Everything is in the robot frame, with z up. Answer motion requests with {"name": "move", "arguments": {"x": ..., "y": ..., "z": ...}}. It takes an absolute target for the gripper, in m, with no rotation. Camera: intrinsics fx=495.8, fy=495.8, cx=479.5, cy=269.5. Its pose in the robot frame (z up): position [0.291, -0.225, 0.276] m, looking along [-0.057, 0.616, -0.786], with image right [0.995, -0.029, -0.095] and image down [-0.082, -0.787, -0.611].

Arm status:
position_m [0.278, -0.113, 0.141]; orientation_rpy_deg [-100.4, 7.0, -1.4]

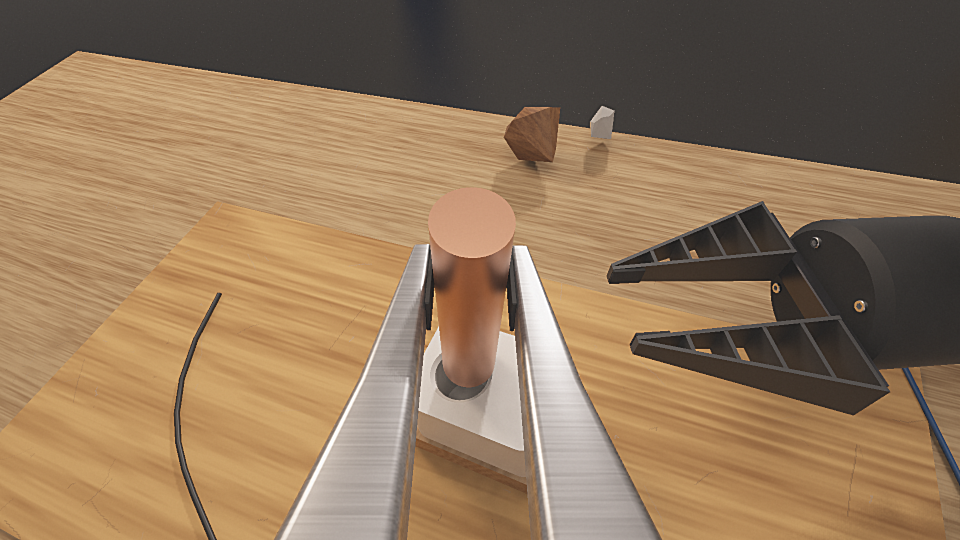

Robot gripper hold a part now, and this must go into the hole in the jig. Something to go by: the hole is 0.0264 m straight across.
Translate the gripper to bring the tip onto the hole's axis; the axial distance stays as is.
{"name": "move", "arguments": {"x": 0.274, "y": -0.116, "z": 0.141}}
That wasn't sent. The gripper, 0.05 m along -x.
{"name": "move", "arguments": {"x": 0.228, "y": -0.113, "z": 0.141}}
